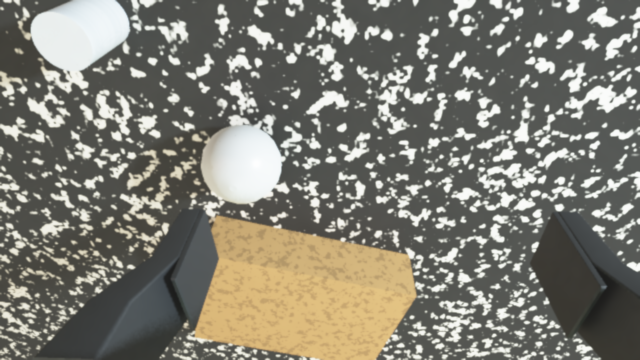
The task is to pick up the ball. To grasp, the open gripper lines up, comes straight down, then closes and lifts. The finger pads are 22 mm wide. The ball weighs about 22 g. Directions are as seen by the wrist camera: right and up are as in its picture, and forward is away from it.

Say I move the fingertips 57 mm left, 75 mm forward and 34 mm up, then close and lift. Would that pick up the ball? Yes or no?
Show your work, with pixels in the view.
Open fingertips: [142, 148] and [340, 148]
Their height above the table: 23 mm
Way in: clear.
The fingers overlap it by 18 mm from their tips.
Width at the pads: 40 mm
Once gripped, the pads press on it about 10° from head-on.
Weight: about 22 g
Center of mass: [242, 164], 10 mm horizontally from the middle of where it's gripped
The pads can hold that.
Answer: Yes
